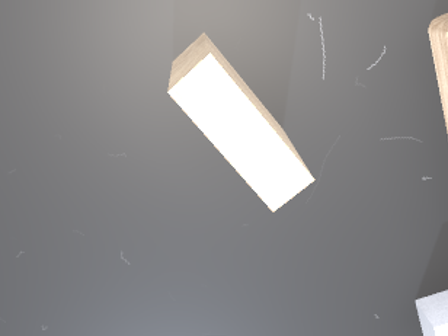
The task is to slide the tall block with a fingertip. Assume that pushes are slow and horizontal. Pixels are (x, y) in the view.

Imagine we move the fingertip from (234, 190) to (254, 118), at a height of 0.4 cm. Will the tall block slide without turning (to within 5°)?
No
